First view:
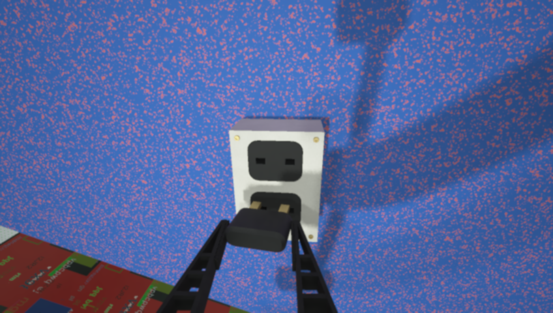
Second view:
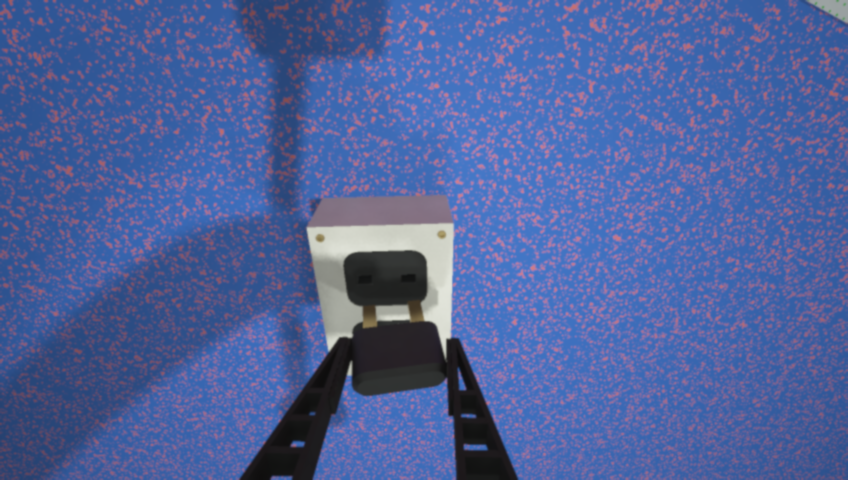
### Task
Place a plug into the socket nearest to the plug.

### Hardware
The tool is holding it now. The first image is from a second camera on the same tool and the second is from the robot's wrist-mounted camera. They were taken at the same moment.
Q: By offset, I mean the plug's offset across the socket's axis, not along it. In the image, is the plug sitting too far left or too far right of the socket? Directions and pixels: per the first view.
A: Left
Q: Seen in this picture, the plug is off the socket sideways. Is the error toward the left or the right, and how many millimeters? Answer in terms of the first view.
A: Toward the left, 4.1 mm
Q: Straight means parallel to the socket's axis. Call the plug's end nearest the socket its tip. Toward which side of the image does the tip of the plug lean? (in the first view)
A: Right
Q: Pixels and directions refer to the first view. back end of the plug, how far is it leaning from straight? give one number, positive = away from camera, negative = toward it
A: -3.8°
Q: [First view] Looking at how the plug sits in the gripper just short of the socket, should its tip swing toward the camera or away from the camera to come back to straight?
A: Its tip should swing 3.8° toward the camera.
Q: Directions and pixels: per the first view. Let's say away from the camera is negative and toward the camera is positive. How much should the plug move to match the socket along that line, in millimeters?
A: -9.3 mm
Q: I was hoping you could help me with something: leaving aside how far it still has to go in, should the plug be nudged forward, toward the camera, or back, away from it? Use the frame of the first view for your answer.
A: back
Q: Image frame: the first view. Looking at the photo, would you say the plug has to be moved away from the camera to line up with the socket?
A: Yes
